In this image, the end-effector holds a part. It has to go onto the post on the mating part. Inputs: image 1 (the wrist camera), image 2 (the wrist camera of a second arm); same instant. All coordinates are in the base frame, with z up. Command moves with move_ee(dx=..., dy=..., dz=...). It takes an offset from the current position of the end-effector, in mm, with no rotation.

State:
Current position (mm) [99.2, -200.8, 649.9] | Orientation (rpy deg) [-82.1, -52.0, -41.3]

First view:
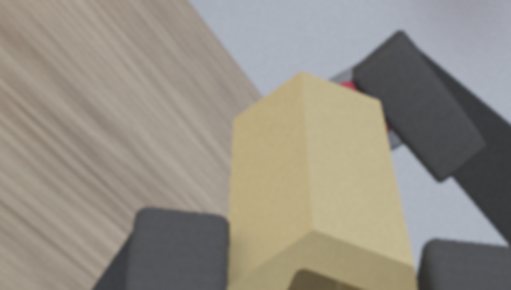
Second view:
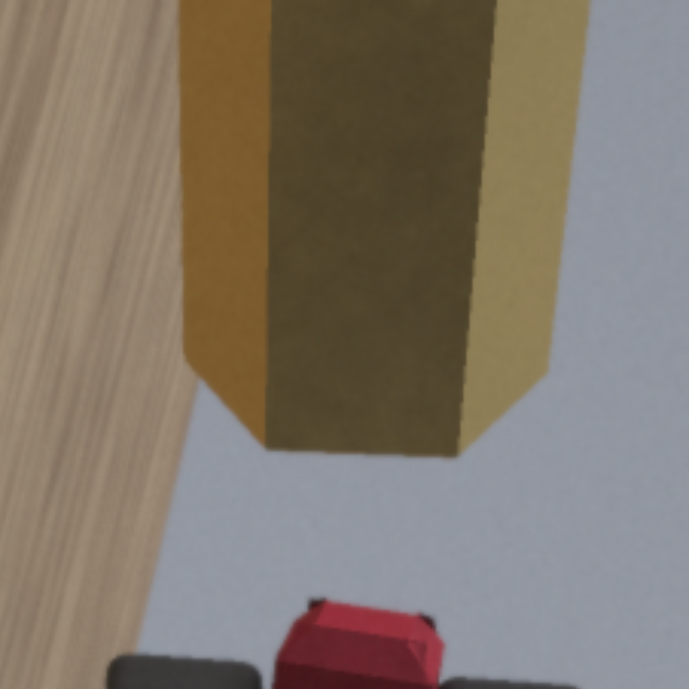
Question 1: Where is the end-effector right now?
[99.2, -200.8, 649.9]
